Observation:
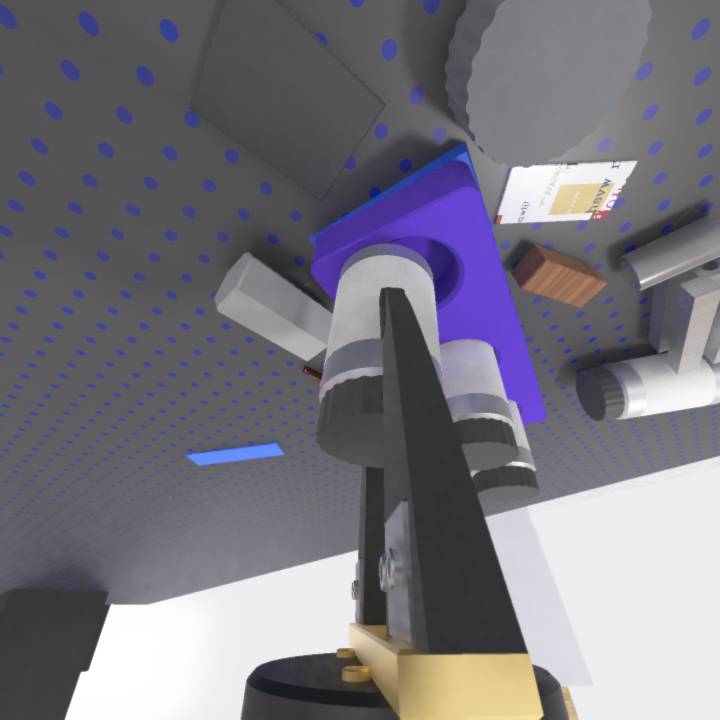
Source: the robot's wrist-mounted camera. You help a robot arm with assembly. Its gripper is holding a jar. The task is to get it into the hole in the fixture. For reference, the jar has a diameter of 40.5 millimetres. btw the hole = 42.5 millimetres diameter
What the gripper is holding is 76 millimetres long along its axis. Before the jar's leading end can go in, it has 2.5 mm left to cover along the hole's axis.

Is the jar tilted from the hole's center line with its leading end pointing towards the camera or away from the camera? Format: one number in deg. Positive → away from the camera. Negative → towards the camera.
1

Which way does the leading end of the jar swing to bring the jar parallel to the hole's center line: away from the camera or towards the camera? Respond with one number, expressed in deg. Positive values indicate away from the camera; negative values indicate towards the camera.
-1
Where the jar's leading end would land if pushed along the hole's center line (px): (385, 278)
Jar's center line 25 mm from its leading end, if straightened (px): (387, 323)
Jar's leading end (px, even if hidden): (385, 281)
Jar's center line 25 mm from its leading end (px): (384, 322)

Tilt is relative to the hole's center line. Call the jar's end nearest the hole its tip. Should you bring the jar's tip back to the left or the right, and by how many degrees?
The left, 3°
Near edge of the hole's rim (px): (409, 240)
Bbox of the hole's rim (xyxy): [364, 240, 459, 315]
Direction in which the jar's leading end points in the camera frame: [0.07, -0.79, 0.61]
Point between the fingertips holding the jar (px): (381, 340)
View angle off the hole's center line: 40 deg
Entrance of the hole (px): (411, 282)

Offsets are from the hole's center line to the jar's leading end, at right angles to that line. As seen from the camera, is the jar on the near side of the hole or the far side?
near

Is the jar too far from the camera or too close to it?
Too close to the camera, by 3.7 mm.
